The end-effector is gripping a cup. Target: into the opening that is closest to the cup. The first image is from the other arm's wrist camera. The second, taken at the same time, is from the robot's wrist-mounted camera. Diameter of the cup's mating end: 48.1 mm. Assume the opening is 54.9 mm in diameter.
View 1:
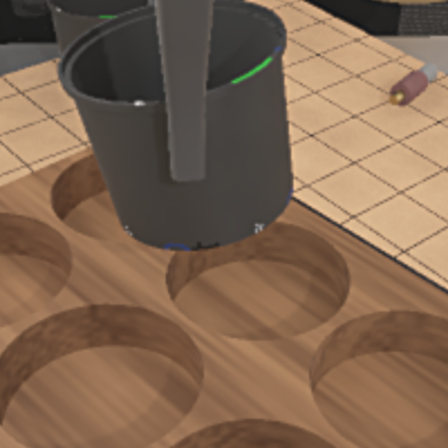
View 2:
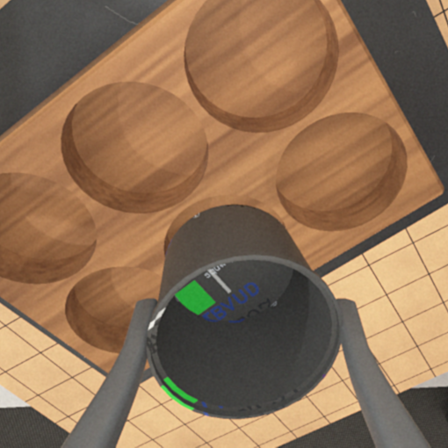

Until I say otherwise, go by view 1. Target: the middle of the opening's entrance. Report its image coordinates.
[258, 275]

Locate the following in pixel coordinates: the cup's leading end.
[205, 195]

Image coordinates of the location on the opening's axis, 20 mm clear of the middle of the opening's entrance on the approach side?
[259, 221]

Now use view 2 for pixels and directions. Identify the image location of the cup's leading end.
[231, 265]

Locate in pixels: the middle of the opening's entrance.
[227, 248]

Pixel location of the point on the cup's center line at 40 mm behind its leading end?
[246, 337]

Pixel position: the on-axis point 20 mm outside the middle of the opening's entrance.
[230, 279]

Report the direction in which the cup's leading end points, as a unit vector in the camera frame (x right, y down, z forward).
[-0.13, -0.33, 0.93]

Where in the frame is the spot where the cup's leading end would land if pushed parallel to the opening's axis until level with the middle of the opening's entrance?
[227, 220]

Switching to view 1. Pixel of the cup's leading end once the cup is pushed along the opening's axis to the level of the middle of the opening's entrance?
[208, 279]

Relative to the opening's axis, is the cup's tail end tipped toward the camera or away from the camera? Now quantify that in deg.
away, 1°

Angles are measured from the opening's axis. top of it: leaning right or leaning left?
left

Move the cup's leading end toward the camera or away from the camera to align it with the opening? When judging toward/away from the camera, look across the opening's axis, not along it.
away

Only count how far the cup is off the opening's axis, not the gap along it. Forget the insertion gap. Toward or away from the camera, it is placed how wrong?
Too much toward the camera

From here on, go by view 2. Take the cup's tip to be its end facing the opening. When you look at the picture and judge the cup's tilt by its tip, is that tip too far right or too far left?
The tip is too far left.

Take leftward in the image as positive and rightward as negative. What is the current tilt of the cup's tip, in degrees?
3°
